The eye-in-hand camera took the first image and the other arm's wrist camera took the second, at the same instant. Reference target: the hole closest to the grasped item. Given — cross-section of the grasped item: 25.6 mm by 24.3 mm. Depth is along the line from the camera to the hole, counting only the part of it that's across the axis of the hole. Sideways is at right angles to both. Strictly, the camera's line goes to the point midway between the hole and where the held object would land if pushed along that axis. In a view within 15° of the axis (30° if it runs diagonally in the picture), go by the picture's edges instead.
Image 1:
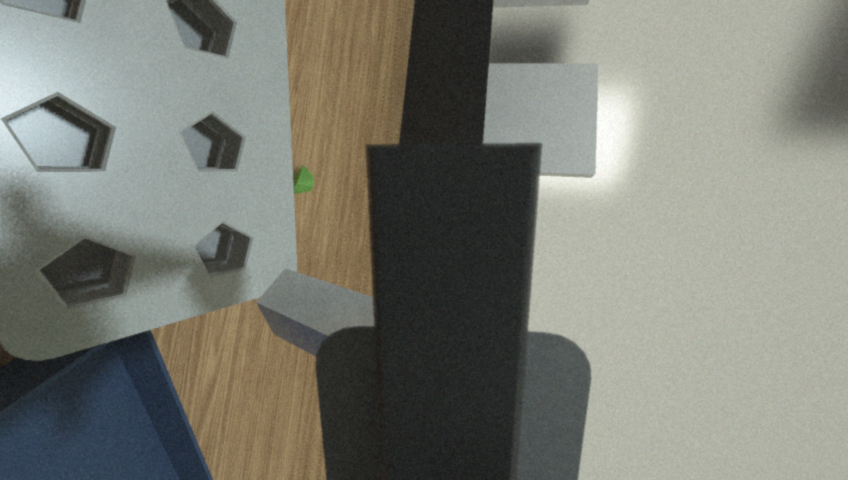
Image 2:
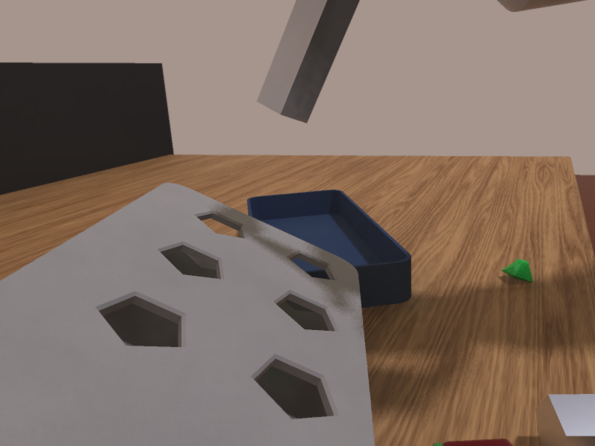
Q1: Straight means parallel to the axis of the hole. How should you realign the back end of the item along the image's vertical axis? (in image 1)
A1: Tilt it down
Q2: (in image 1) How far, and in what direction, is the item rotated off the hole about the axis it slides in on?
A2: 3 degrees counterclockwise
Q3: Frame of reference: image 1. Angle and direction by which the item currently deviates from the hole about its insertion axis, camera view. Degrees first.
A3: 3° counterclockwise
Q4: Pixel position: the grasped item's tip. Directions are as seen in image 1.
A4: (288, 300)
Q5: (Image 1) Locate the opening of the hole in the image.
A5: (225, 250)
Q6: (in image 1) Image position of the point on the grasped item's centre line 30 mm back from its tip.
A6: (340, 322)
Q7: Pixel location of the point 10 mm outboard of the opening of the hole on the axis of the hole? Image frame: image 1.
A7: (235, 254)
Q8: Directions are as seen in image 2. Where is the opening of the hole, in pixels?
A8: (223, 224)
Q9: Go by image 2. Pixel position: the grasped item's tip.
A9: (282, 111)
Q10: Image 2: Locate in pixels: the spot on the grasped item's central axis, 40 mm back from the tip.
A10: (316, 28)
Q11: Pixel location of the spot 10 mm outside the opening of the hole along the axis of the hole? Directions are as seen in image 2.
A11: (230, 206)
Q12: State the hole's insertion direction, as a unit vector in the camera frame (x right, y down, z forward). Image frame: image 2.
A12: [-0.41, 0.87, 0.28]
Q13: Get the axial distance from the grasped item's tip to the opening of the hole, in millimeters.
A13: 61.6 mm
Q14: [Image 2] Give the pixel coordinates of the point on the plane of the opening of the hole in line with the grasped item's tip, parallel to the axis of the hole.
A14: (233, 223)
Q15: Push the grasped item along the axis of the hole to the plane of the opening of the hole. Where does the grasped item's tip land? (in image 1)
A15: (218, 267)
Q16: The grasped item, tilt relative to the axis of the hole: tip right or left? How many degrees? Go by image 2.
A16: right, 1°
